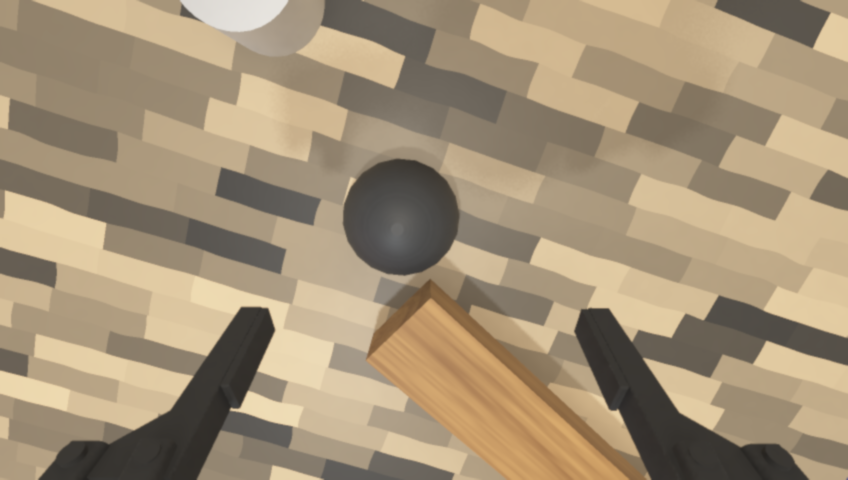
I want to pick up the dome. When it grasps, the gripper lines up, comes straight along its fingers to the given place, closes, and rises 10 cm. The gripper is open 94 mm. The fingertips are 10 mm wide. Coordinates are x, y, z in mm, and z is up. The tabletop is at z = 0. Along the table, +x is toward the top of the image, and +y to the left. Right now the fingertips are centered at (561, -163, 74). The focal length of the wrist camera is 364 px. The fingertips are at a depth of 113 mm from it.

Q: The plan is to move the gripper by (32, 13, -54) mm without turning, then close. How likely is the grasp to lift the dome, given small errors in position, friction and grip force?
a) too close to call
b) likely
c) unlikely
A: c
